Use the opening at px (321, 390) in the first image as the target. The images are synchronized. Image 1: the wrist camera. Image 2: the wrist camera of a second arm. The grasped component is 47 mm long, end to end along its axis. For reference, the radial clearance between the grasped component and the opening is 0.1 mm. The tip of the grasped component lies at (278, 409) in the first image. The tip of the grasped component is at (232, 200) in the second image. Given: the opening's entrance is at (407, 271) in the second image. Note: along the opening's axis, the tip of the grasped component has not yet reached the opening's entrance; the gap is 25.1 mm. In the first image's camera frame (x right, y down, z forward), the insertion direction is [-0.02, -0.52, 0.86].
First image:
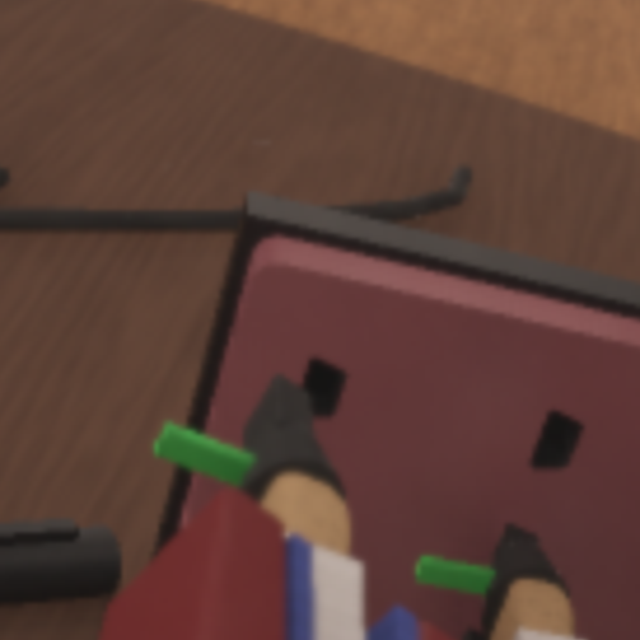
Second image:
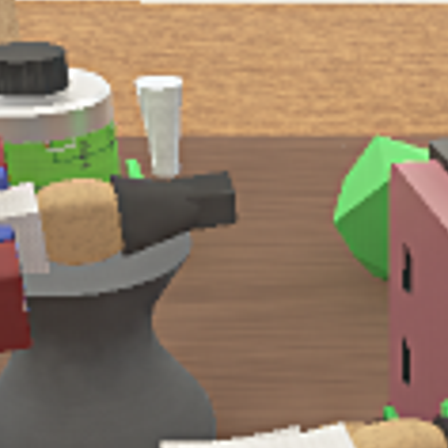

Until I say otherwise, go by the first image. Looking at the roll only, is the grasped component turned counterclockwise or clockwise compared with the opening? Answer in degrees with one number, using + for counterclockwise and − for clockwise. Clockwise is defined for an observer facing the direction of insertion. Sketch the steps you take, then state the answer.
Across its tip, its midline runs from (257, 401) to (298, 417)
Matched to the opening, that would run from (256, 405) to (300, 413)
So it's rolled about 13° clockwise
Answer: -13
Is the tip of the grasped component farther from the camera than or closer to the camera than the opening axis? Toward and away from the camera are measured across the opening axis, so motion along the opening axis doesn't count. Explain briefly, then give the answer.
The first image: tip at (278, 409), opening at (321, 390)
The second image: tip at (232, 200), opening at (407, 271)
Let g be the gap along the axis, d the offset away from the first image's camera, and s the offset to the right in the first image
s ≈ -4.5 mm
In the first image it looks 1.6 mm out along the axis: 0.5 g + 0.87 d + 0.02 s = 1.6
In the second image it looks 24.9 mm out along the axis: 0.97 g + 0.04 d - 0.25 s = 24.9
Solving: g = 25.0 mm, d = -12.4 mm
Answer: Closer
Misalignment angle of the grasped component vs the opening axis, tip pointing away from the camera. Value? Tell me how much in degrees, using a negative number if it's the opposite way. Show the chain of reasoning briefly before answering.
If it were straight, the grasped component would be seen about 30° from end-on
It's seen about 33° from end-on
Its back end leans 33 - 30 = 3° farther from the camera, so its tip points closer to the camera
Answer: -3
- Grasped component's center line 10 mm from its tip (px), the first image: (283, 469)
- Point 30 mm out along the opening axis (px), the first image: (327, 543)
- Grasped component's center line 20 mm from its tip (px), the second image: (97, 219)
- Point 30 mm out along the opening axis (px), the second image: (212, 290)
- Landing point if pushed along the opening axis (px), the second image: (394, 187)
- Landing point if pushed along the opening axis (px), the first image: (278, 292)
